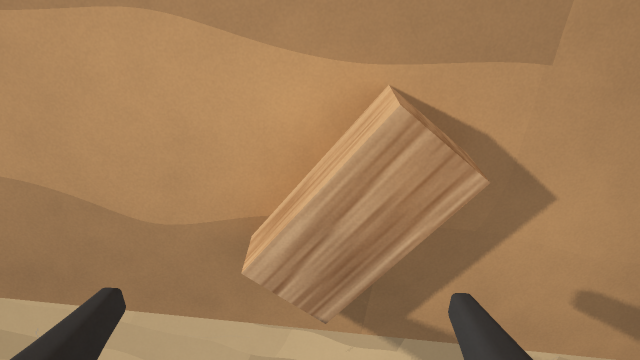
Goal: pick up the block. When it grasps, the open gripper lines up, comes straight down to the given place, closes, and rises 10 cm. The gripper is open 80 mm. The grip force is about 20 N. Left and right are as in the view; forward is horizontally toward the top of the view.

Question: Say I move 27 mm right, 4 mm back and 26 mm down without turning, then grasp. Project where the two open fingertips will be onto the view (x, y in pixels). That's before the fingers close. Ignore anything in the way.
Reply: [253, 247] and [514, 250]

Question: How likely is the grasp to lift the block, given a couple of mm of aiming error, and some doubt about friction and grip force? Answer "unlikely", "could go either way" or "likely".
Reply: could go either way

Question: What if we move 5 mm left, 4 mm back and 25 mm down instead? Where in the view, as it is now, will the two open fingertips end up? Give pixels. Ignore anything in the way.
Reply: [148, 248] and [409, 252]
